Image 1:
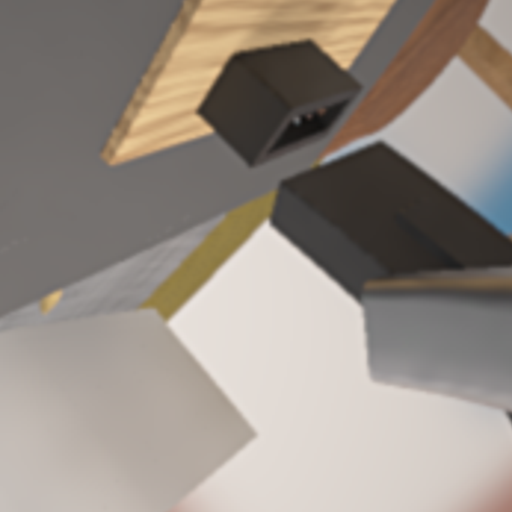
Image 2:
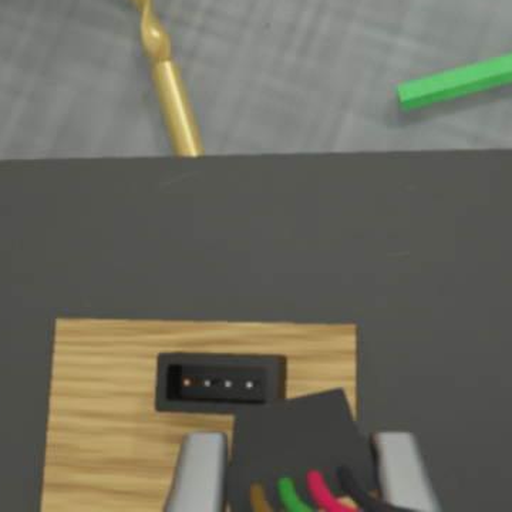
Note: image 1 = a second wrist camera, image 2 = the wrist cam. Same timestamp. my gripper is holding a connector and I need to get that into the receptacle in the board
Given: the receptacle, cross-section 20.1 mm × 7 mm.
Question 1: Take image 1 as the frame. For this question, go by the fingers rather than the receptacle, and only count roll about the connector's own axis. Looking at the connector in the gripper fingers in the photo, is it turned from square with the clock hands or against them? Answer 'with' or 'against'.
against
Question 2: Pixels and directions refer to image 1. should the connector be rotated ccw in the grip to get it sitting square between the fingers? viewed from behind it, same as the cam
no
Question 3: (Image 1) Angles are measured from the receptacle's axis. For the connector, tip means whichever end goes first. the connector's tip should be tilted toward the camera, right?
yes
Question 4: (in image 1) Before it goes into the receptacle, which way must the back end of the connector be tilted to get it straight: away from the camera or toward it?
The back end must be tilted 16.3° away from the camera.
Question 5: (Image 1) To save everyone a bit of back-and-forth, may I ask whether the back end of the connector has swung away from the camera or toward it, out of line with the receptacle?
Toward
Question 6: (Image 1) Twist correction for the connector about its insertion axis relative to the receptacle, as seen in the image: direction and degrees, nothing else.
clockwise 12.4°
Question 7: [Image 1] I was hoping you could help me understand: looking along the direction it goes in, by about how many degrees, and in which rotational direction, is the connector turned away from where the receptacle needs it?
12.4° counterclockwise
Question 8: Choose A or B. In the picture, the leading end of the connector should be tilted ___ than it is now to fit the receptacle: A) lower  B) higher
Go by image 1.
B
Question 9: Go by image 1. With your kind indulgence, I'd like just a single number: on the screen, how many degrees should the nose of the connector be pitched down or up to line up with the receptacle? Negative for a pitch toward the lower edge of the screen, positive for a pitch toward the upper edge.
+7.8°
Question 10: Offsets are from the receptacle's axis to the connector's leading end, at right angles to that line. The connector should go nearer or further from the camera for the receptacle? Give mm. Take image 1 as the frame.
Further, 17 mm.
